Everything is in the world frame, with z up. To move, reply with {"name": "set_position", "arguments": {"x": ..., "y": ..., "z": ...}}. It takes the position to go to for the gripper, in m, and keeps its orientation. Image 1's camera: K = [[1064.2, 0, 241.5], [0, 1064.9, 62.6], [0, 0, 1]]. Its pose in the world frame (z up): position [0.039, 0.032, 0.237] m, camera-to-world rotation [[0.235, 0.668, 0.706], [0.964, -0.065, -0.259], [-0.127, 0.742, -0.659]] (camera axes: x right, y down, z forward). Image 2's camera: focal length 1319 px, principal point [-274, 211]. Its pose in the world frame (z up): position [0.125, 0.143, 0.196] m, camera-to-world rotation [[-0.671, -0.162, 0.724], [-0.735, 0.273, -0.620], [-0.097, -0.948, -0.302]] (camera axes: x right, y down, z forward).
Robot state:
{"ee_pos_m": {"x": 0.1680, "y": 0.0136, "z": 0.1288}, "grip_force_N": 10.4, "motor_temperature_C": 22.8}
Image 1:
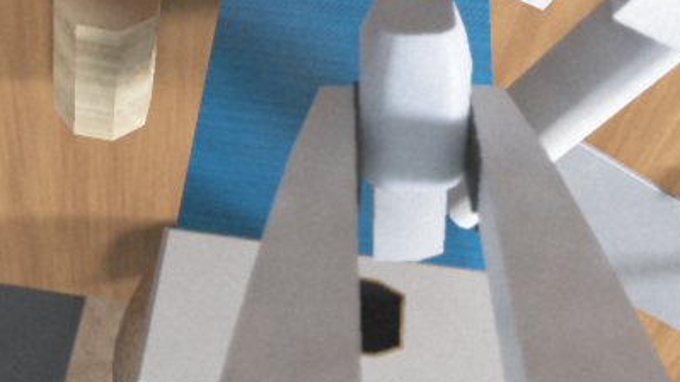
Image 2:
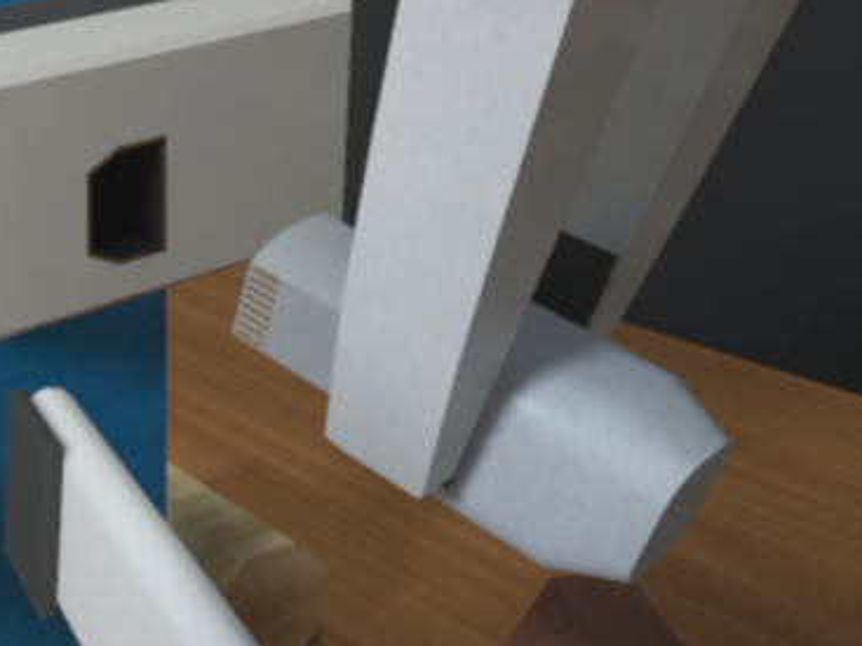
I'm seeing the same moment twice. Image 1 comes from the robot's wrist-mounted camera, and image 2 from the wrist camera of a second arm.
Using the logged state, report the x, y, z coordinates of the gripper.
{"x": 0.1680, "y": 0.0136, "z": 0.1288}

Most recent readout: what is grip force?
10.4 N

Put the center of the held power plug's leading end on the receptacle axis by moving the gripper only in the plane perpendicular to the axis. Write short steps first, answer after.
Now at {"x": 0.1680, "y": 0.0136, "z": 0.1288}
Move by {"x": -0.0007, "y": -0.0024, "z": 0.0020}
x: 0.1680 - 0.0007 = 0.1673
y: 0.0136 - 0.0024 = 0.0112
z: 0.1288 + 0.0020 = 0.1308
So: {"name": "set_position", "arguments": {"x": 0.1673, "y": 0.0112, "z": 0.1308}}
